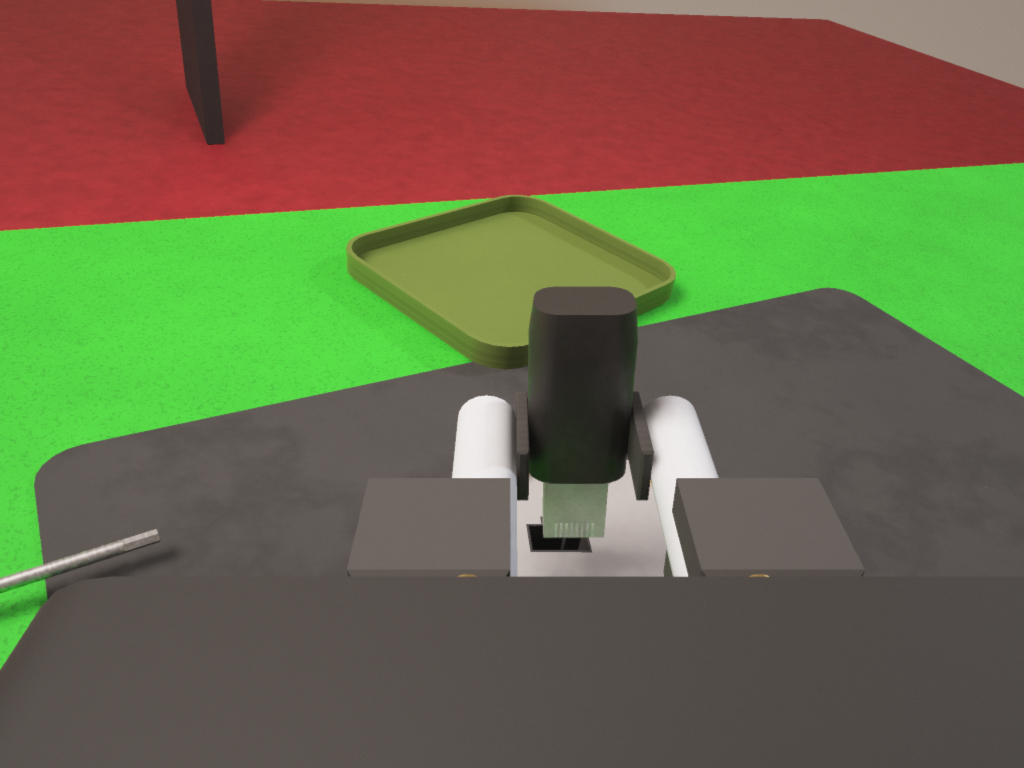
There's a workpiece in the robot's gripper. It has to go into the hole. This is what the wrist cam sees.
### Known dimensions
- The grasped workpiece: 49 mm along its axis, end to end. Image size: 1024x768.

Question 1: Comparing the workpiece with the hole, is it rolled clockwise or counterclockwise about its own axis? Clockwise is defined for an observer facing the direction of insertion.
Clockwise
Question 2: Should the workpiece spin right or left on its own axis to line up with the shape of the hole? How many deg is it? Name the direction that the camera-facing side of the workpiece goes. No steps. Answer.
6.0 degrees right
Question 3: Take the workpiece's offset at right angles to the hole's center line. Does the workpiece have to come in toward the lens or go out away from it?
out
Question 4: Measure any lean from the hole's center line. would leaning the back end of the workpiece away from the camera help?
no
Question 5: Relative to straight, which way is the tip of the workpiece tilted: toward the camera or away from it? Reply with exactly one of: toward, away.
toward
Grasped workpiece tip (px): [572, 526]
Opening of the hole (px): [558, 537]
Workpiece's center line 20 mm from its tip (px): [576, 444]
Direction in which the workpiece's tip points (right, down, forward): [0.00, 0.85, 0.53]
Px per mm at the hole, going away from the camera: 3.4
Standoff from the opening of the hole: 10.3 mm
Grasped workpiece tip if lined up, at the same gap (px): [566, 502]
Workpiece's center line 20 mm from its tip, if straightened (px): [589, 448]
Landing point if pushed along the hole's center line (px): [564, 562]
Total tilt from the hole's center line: 7.2 degrees
